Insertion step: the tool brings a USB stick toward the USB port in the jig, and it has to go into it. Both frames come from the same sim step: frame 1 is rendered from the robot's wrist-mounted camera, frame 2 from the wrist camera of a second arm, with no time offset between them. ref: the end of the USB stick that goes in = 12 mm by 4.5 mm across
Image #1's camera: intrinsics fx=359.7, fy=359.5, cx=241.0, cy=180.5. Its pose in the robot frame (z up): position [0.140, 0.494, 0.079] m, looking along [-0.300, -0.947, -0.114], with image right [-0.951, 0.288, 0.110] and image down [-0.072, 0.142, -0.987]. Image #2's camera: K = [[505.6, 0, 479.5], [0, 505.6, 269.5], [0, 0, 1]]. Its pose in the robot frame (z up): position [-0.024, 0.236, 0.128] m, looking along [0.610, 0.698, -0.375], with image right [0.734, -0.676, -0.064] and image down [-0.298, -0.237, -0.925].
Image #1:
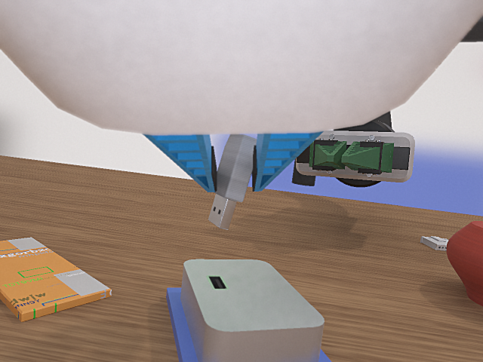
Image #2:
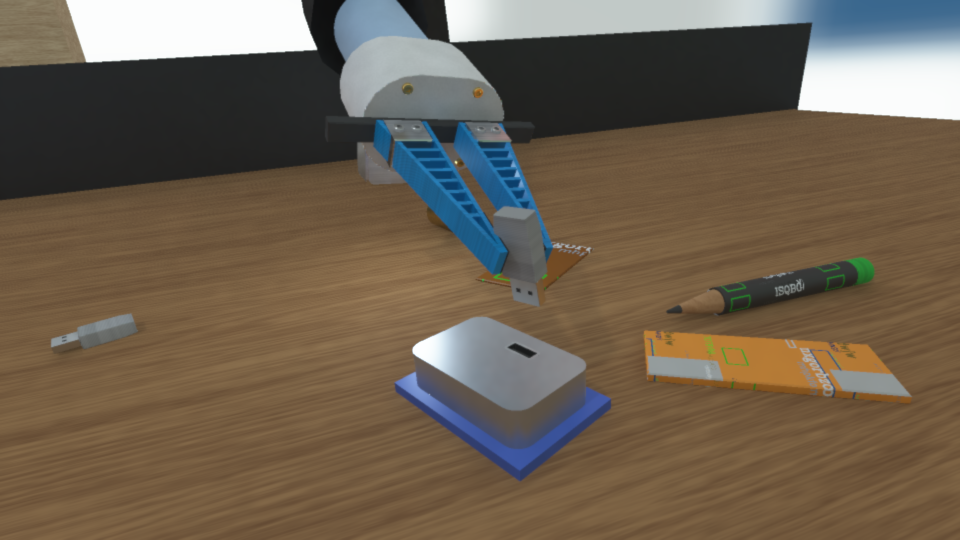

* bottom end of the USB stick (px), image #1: (217, 225)
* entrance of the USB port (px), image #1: (217, 282)
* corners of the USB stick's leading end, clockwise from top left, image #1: (207, 220), (217, 222), (228, 230), (218, 228)
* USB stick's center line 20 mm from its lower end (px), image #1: (232, 177)
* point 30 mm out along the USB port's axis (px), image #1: (225, 209)
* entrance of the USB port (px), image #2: (522, 350)
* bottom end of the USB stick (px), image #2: (529, 300)
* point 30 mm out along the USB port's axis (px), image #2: (519, 282)
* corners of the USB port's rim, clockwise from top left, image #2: (506, 347), (515, 342), (537, 353), (529, 358)
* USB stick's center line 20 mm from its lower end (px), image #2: (521, 256)
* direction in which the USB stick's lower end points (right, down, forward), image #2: [0.19, 0.84, 0.51]
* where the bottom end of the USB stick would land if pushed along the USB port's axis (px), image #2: (531, 352)
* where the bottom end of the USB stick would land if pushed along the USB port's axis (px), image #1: (212, 278)

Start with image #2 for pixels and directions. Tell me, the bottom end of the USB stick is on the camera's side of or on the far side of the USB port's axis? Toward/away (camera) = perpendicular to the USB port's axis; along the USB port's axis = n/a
camera's side

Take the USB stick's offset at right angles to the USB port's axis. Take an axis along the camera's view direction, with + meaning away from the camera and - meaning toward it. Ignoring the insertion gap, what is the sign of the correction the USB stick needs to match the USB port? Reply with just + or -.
+

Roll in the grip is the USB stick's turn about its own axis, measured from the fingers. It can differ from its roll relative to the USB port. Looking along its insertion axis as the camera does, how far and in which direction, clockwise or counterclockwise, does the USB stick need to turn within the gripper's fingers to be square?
It needs to turn 26° clockwise in the fingers.

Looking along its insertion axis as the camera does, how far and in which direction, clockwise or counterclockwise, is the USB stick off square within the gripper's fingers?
It's 26° counterclockwise off square in the fingers.

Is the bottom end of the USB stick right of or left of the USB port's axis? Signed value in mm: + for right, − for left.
4

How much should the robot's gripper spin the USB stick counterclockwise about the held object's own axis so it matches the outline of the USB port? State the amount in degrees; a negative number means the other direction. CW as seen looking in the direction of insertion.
-9

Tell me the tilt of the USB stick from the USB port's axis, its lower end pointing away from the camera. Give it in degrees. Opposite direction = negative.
9

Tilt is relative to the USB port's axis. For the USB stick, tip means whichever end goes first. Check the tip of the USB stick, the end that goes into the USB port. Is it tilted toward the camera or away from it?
Away from it

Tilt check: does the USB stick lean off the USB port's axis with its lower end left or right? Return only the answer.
right

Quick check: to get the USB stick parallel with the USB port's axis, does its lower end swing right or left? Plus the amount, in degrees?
left, 7°
